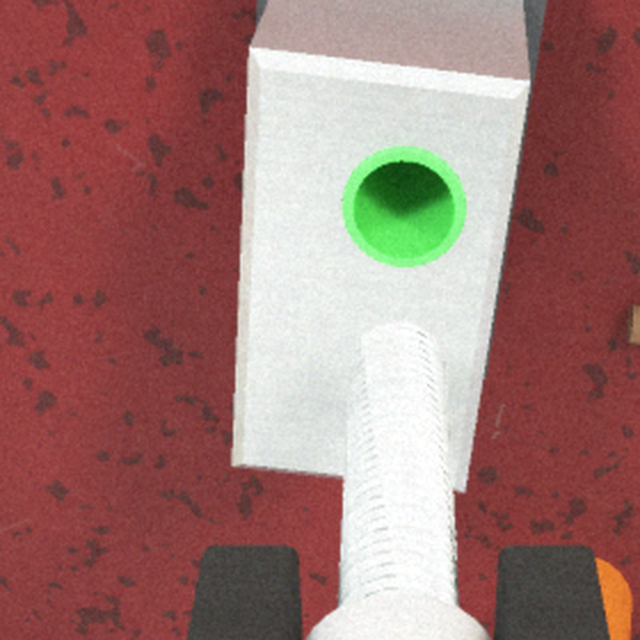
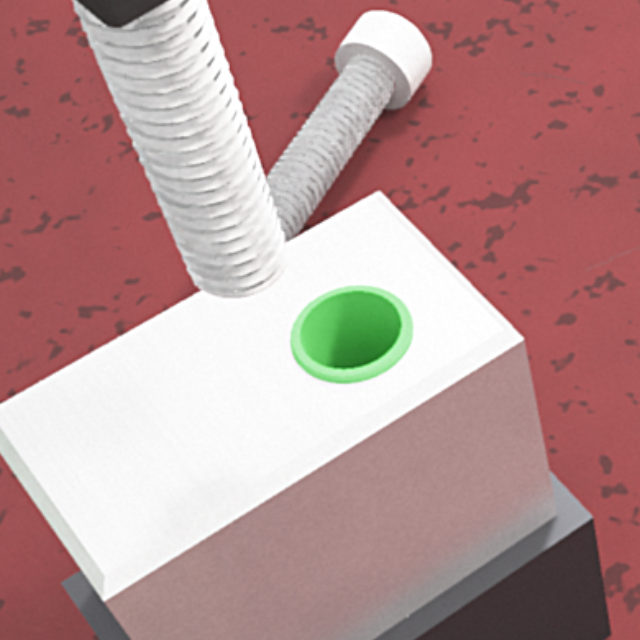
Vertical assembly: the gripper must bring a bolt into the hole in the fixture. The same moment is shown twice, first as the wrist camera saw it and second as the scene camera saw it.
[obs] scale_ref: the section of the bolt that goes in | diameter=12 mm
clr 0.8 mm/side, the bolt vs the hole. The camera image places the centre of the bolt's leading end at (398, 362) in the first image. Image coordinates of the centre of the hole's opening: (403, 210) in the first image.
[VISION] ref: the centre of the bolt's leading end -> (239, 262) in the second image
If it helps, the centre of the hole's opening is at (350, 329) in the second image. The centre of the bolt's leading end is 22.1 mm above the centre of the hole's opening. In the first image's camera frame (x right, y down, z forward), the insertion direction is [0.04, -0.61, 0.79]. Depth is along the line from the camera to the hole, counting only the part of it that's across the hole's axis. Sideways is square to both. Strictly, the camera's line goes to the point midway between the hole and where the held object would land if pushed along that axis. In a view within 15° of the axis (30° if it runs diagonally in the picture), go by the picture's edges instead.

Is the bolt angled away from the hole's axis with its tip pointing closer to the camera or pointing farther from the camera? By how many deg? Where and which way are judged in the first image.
0°
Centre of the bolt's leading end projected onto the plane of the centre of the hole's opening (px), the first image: (405, 286)

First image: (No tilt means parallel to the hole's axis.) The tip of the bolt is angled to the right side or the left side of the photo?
It is angled to the left side.

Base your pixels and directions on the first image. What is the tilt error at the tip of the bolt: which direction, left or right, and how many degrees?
Left, 2°
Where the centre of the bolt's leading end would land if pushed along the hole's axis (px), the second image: (286, 377)

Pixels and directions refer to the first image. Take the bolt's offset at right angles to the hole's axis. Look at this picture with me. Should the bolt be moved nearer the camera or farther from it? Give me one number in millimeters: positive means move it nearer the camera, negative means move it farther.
+10.7 mm

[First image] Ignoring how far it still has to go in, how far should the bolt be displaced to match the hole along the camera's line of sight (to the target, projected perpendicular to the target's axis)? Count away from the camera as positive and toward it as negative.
-10.7 mm

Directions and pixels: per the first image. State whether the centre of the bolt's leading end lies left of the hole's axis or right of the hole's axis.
Right
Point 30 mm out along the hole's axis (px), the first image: (393, 311)
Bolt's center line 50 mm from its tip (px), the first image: (398, 604)
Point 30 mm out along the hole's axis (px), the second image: (295, 164)
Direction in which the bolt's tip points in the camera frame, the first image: [0.00, -0.60, 0.80]
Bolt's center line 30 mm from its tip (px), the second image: (166, 68)

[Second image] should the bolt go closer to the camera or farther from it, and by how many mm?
farther from the camera, 4.3 mm
